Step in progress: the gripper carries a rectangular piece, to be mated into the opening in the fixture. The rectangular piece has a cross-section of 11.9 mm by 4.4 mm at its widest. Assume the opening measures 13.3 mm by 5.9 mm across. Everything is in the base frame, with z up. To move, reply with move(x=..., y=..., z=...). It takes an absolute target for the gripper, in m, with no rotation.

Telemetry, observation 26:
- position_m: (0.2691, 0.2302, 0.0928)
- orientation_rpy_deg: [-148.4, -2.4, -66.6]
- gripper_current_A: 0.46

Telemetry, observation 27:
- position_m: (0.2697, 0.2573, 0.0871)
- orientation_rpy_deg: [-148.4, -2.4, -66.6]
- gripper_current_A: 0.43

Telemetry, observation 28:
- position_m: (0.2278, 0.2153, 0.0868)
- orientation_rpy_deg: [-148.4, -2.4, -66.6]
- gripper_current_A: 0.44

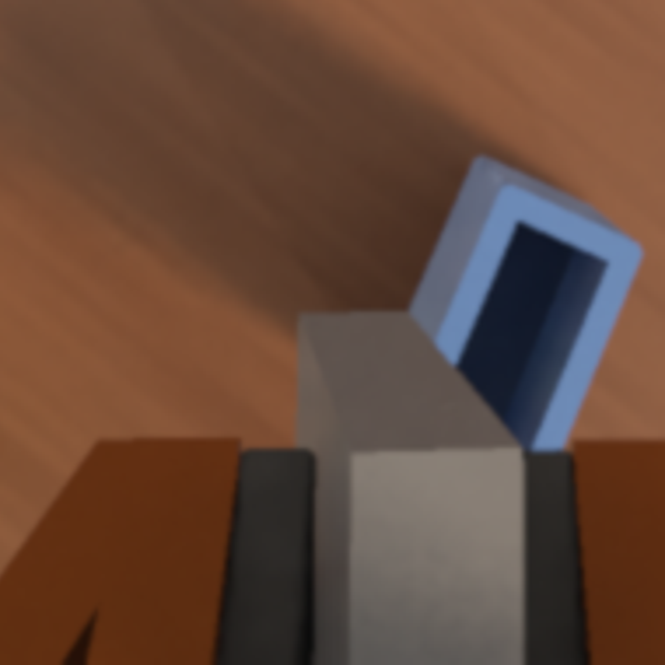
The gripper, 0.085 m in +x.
move(x=0.3128, y=0.2153, z=0.0868)
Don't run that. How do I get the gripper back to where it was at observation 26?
move(x=0.2691, y=0.2302, z=0.0928)
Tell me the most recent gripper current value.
0.44 A
